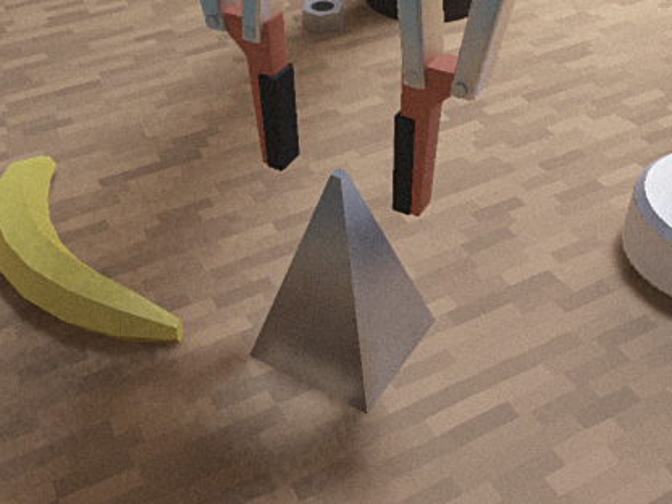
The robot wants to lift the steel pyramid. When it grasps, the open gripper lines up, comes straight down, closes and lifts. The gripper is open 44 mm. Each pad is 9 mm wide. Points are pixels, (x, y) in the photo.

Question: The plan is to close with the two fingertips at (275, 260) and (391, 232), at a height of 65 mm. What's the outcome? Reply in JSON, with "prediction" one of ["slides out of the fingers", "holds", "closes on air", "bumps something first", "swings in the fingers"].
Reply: {"prediction": "slides out of the fingers"}
